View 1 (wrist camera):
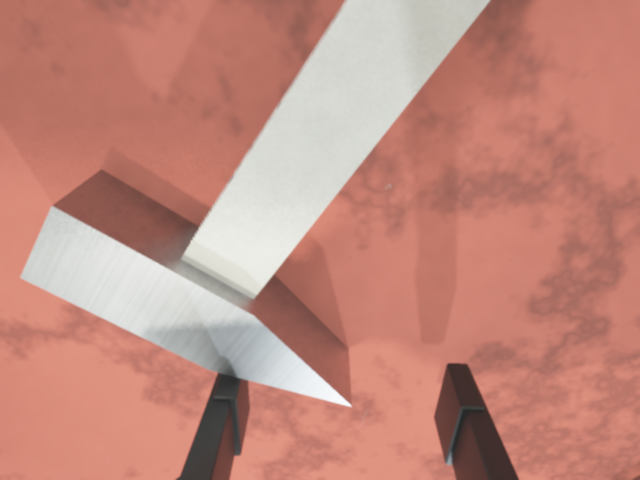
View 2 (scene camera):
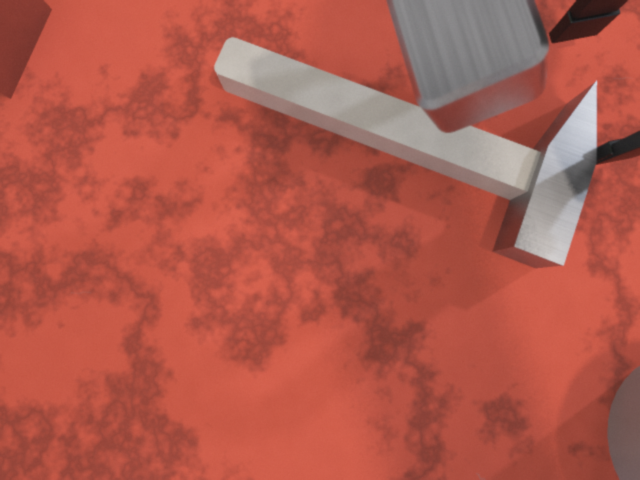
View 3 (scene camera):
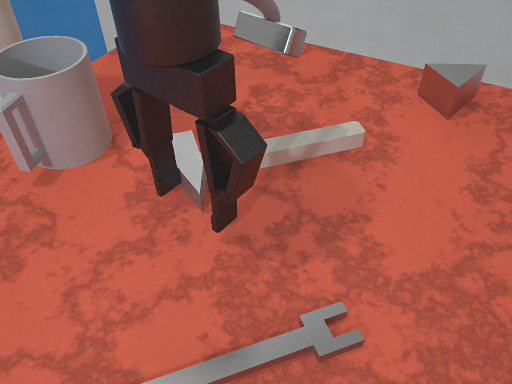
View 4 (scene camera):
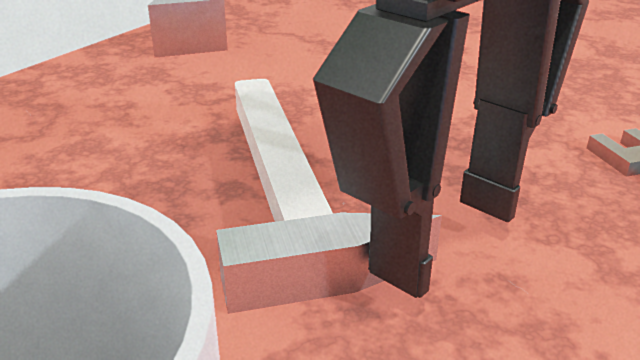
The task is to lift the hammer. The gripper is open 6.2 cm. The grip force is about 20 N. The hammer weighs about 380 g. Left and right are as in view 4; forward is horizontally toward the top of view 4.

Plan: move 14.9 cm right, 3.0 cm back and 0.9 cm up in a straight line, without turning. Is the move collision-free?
Yes
